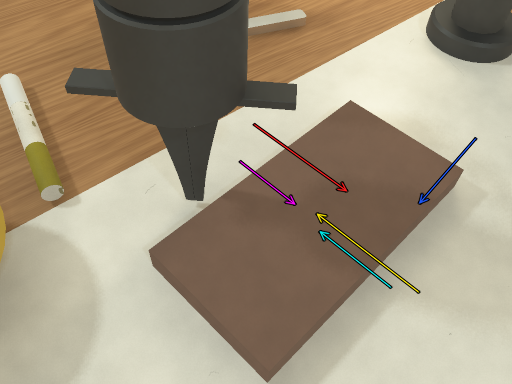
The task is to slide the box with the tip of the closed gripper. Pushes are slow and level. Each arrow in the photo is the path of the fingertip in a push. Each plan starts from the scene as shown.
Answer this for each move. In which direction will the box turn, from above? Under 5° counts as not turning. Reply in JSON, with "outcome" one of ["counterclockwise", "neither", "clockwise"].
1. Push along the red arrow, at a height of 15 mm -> {"outcome": "clockwise"}
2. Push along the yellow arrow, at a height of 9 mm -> {"outcome": "neither"}
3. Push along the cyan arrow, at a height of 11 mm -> {"outcome": "clockwise"}
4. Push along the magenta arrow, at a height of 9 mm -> {"outcome": "neither"}
